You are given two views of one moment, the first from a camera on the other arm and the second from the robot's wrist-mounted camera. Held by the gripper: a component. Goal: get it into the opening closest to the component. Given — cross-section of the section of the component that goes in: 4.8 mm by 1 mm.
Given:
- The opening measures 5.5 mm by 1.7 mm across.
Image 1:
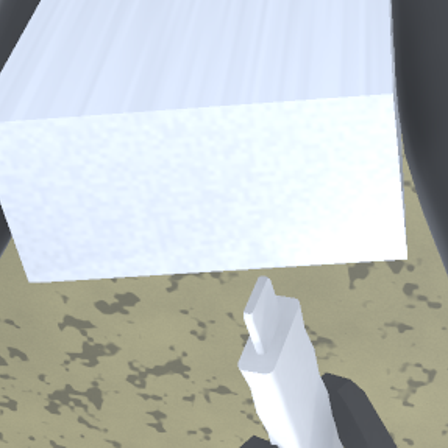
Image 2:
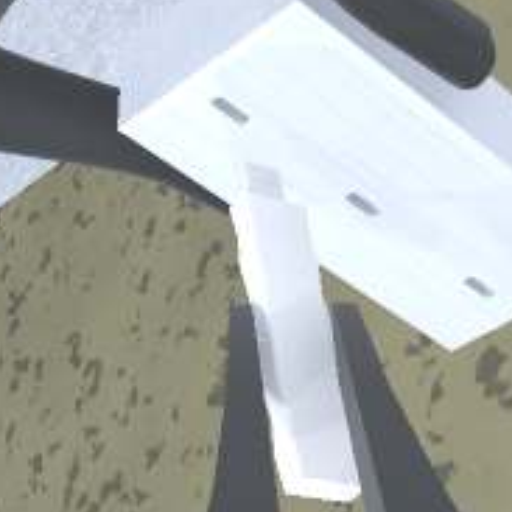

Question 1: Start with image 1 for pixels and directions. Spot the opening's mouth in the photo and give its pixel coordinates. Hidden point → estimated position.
[202, 225]
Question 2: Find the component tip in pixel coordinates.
[255, 294]
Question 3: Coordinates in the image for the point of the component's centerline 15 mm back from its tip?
[289, 388]
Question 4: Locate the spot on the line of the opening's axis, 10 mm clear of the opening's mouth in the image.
[221, 312]
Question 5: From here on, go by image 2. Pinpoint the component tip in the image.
[259, 168]
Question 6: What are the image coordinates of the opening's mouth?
[230, 110]
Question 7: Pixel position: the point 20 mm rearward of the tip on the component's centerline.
[289, 314]
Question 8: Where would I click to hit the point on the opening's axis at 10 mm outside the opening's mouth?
[230, 174]
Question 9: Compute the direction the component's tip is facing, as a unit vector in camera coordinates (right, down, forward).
[-0.13, -0.78, 0.61]
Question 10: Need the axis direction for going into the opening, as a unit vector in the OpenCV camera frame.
[0.01, -0.76, 0.65]
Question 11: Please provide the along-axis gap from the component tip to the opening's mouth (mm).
9.9
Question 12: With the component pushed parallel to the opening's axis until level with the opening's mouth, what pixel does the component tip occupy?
[258, 106]
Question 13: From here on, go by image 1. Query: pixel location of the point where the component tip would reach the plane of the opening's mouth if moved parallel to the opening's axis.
[238, 209]
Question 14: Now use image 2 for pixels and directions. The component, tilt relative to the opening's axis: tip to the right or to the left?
Left
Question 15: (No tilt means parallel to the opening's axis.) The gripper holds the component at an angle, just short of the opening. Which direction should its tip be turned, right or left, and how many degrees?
Right, 8 degrees
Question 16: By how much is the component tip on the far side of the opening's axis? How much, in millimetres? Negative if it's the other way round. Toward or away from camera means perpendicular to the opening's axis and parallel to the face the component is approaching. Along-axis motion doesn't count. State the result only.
-0.7
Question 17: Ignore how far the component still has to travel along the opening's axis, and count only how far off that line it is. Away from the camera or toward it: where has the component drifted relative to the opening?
Toward it
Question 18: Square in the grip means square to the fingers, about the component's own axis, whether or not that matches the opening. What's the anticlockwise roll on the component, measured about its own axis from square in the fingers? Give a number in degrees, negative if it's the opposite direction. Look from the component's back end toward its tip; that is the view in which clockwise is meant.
-28
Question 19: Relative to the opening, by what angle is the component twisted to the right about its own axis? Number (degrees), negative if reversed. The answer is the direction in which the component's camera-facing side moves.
-17
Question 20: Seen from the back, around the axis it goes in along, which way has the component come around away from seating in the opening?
Counterclockwise
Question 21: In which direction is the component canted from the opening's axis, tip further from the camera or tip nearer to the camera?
Nearer
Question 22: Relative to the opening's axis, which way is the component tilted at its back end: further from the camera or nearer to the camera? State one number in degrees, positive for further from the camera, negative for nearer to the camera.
3
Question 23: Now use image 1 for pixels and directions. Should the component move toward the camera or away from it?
toward
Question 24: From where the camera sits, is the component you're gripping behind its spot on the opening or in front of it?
Behind
